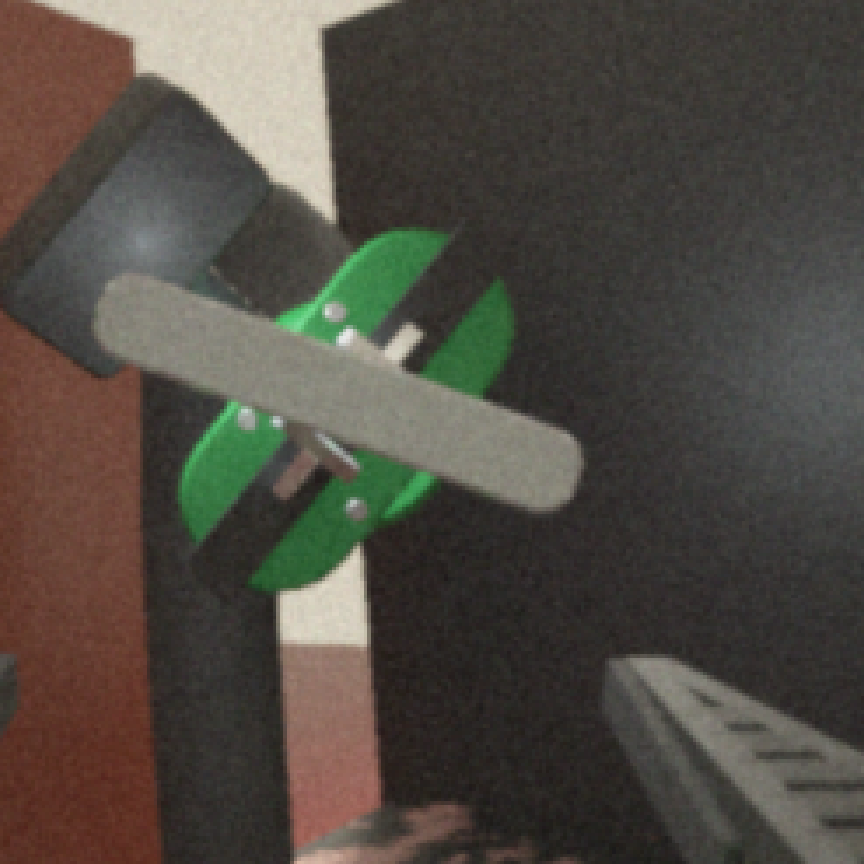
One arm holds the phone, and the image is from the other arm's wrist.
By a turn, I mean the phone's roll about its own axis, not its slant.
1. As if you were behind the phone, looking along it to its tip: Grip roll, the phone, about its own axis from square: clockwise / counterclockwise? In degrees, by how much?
Clockwise, 19°
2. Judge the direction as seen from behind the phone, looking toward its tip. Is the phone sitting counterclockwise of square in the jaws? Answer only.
No
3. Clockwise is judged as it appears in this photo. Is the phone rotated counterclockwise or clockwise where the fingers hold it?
Counterclockwise
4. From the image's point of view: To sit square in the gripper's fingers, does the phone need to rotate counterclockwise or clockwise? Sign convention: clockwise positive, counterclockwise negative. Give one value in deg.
19
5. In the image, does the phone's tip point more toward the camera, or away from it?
Toward
